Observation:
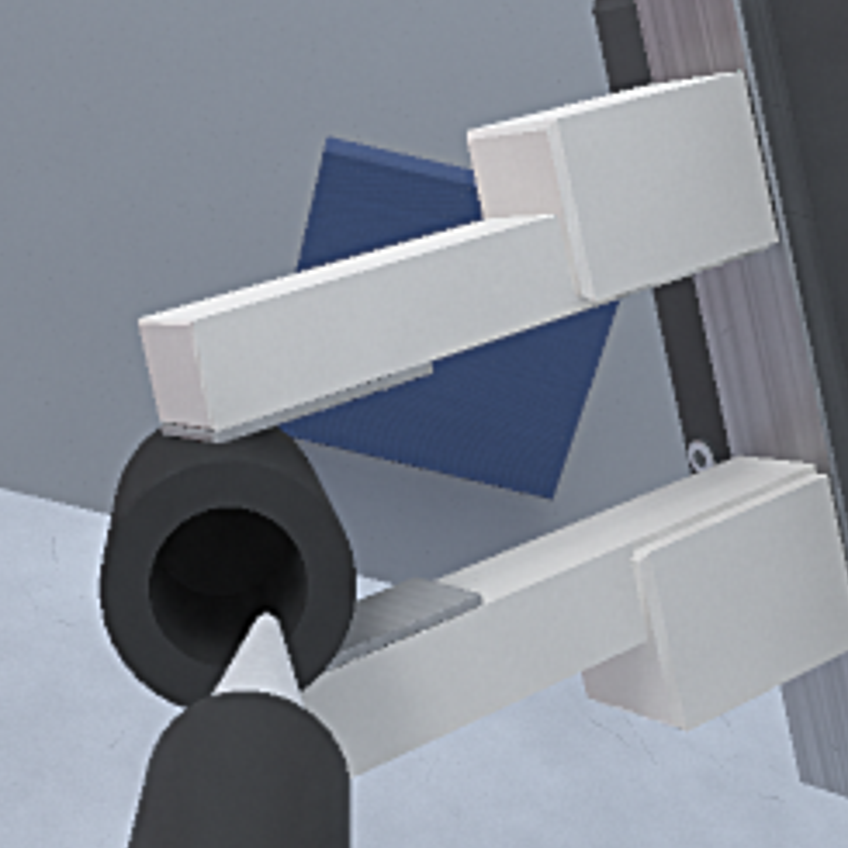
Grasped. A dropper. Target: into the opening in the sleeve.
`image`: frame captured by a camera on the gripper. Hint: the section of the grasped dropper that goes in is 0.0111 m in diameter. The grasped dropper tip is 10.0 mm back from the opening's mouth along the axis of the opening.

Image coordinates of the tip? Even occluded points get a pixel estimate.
[267, 626]
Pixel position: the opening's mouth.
[228, 586]
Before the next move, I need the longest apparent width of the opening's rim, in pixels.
161 px
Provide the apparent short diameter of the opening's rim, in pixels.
158 px
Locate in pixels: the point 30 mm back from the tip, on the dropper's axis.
[248, 787]
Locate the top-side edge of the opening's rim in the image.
[228, 506]
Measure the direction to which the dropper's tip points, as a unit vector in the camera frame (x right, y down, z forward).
[0.06, -0.11, 0.99]
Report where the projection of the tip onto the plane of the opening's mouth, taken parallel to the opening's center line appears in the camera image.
[261, 600]
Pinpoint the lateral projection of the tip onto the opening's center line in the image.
[231, 612]
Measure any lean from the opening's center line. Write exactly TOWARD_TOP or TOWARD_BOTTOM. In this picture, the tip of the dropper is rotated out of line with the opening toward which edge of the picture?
TOWARD_TOP
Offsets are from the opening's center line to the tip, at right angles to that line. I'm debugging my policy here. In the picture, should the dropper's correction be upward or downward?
Upward
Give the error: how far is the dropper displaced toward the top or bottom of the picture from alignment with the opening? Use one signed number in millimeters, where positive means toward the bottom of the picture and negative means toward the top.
+1.3 mm
